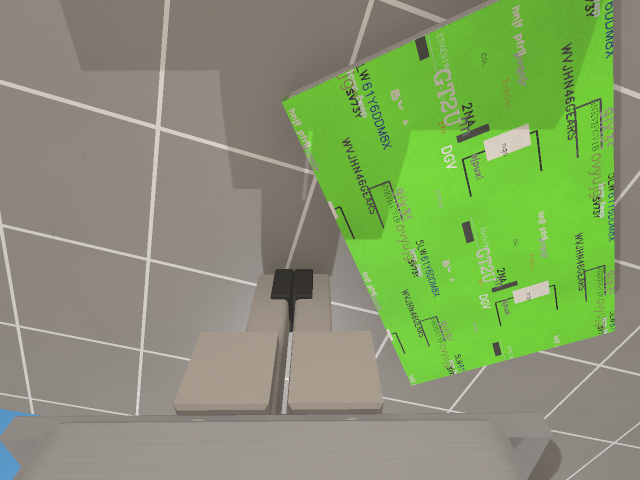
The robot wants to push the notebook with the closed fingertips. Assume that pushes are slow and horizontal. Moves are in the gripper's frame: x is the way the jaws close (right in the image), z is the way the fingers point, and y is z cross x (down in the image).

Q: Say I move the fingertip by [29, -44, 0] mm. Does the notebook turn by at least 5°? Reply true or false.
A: true

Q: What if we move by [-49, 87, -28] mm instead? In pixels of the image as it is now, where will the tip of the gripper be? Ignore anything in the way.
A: [193, 474]
